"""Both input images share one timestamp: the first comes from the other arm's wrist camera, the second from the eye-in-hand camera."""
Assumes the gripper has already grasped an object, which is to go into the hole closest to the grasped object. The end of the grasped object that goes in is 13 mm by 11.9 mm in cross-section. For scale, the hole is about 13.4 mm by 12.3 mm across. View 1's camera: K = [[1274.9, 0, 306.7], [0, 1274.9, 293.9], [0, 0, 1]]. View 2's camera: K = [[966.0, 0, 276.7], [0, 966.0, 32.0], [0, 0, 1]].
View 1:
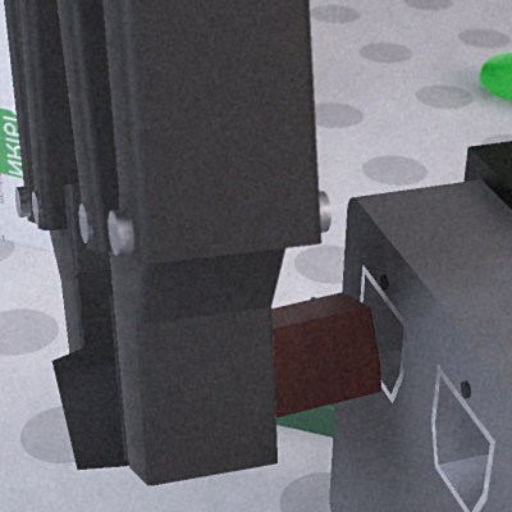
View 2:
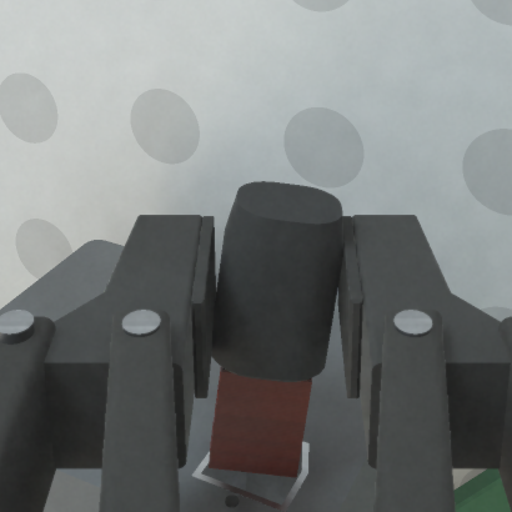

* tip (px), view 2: (253, 447)
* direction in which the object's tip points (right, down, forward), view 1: [0.95, -0.22, 0.20]
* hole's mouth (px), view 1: (381, 338)
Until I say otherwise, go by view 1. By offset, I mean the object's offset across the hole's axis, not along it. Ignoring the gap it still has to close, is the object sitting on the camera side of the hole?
Yes
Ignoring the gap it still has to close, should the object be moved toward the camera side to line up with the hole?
No
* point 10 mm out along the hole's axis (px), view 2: (261, 407)
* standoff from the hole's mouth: 2.8 mm
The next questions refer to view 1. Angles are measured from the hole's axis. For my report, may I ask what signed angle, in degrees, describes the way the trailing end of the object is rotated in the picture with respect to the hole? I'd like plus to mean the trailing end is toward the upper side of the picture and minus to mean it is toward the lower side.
-4°
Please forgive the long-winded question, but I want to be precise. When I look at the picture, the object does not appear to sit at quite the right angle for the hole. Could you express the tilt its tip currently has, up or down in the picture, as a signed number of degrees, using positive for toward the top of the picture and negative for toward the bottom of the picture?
+4°
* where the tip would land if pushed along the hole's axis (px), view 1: (383, 338)
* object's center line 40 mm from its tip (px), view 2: (289, 204)
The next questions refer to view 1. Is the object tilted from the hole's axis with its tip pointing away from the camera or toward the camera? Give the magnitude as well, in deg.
toward, 6°
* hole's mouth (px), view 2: (258, 461)
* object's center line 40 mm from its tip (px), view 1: (67, 413)
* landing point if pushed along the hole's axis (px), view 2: (252, 462)
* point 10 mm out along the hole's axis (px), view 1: (311, 350)
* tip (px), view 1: (364, 341)
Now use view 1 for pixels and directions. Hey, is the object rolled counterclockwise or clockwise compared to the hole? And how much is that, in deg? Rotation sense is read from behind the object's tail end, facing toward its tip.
counterclockwise, 24°
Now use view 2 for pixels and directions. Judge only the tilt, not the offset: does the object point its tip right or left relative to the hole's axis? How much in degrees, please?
left, 5°
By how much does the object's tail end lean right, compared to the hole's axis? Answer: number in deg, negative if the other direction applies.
5
